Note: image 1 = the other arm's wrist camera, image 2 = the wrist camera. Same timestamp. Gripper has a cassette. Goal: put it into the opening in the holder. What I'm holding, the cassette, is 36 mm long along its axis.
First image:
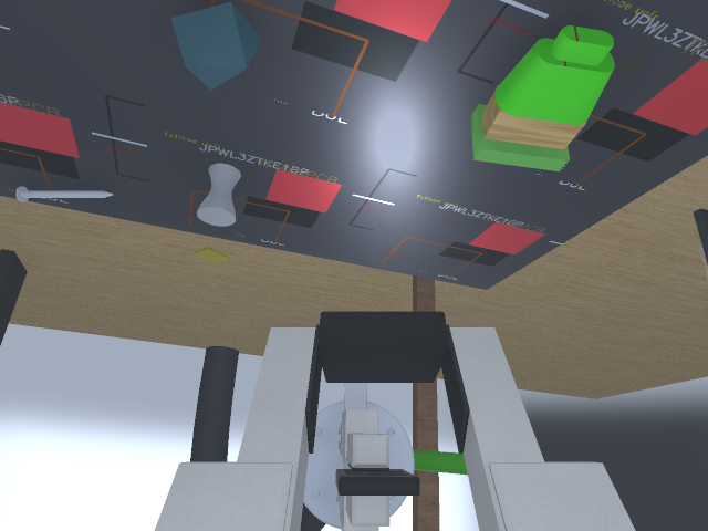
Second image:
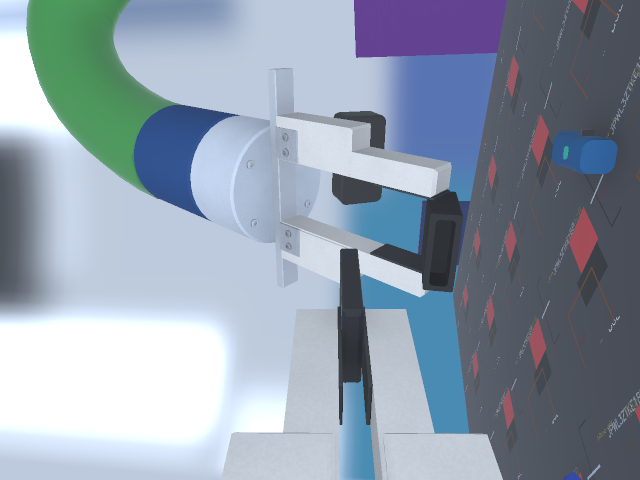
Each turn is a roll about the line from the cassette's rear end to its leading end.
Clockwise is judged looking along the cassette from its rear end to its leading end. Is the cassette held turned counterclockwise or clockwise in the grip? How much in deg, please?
0°

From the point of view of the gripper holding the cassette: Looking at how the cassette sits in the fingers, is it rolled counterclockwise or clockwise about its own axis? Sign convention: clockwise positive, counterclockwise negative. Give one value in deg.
0

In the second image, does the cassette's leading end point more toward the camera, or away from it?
away
